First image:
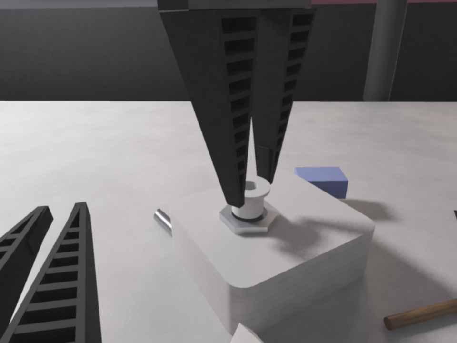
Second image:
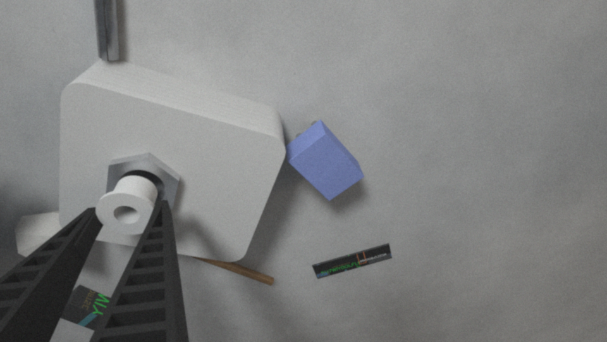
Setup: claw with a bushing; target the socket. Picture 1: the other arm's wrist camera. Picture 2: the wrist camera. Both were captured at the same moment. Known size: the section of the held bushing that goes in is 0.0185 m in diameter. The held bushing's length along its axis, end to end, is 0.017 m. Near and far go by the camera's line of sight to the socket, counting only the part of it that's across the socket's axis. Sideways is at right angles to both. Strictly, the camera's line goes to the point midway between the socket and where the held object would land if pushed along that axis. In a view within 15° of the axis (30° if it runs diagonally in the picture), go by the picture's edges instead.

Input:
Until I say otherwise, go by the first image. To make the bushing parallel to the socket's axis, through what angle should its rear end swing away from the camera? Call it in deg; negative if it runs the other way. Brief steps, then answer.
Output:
Leading end at (247, 209)
10 mm back along its center line: (248, 195)
If it were straight, that would be at (247, 194)
The difference has a component of 0.2 px closer to the camera
At about 0.88 px/mm, that's 0.2 / 0.88 = 0.2 mm
Its rear end leans asin(0.2 / 10) = 1° that way, so its leading end points farther from the camera
Answer: 1
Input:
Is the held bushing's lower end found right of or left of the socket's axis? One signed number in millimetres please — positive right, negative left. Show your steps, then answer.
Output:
Leading end at (247, 209), socket at (249, 211)
Gap along the axis ≈ 2.5 mm
Pushed straight in, it lands at (247, 212)
Its miss has a component of 1.9 px left
Scale that way ≈ 1.68 px/mm
Offset = 1.9 / 1.68 = 1.1 mm
Answer: -1.1
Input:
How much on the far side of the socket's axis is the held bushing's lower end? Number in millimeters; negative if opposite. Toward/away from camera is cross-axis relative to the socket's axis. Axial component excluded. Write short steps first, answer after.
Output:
The first image: leading end at (247, 209), socket at (249, 211)
The second image: leading end at (137, 191), socket at (142, 188)
Let g be the gap along the axis, d the offset away from the first image's camera, and s the offset to the right in the first image
s ≈ -1.1 mm
In the first image it looks 1.4 mm out along the axis: 0.83 g + 0.55 d = 1.4
In the second image it looks 2.1 mm out along the axis: 0.64 g - 0.7 d + 0.3 s = 2.1
Solving: g = 2.5 mm, d = -1.2 mm
Answer: -1.2
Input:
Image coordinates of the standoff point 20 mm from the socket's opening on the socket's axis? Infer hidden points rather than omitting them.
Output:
(249, 182)
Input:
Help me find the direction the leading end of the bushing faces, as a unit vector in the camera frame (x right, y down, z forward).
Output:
[-0.01, 0.88, 0.47]
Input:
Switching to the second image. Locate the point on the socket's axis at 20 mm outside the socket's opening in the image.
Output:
(129, 215)
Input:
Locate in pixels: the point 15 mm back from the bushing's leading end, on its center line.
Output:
(127, 212)
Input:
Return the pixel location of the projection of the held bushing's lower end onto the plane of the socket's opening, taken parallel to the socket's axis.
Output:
(138, 187)
